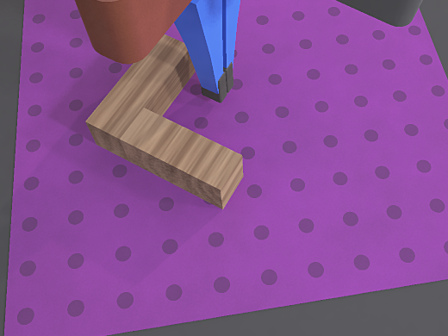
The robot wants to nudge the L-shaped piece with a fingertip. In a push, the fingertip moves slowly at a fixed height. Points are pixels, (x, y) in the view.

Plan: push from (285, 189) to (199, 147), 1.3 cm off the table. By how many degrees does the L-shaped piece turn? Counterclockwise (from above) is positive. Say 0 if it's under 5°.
0
